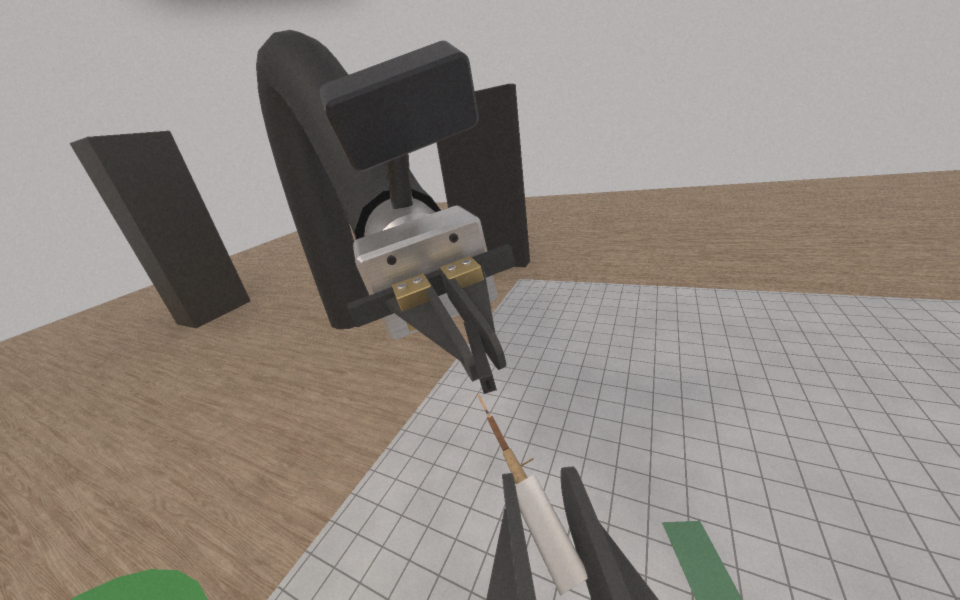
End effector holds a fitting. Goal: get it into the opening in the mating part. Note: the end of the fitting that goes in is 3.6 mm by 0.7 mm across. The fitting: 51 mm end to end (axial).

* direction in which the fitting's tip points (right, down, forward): [-0.40, -0.64, 0.66]
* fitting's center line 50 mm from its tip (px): (573, 583)
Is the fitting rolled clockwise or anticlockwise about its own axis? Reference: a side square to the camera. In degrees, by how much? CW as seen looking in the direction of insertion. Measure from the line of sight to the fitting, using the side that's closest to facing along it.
Hard to tell from this view: probably between 7° clockwise and 21° anticlockwise. A closer look or another angle would help.
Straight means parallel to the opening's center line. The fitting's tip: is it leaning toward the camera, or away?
toward
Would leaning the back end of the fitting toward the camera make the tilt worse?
No
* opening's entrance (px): (488, 384)
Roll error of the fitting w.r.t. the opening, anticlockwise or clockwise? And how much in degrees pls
Can't tell exactly from this view: somewhere between 14° clockwise and 14° anticlockwise. A closer look or another angle would help.
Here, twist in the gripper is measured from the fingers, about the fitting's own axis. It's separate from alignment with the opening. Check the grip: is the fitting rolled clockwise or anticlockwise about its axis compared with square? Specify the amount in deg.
Unclear from this view: somewhere between 1° clockwise and 28° anticlockwise. A closer look or another angle would help.
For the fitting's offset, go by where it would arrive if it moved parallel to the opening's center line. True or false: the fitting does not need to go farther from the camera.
True
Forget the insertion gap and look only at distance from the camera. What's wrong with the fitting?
Too far from the camera.
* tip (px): (479, 396)
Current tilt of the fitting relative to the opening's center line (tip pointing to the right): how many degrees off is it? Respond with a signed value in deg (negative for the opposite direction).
-11
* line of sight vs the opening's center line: 44°
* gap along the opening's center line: 3.0 mm
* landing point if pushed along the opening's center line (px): (477, 390)
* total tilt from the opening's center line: 21°
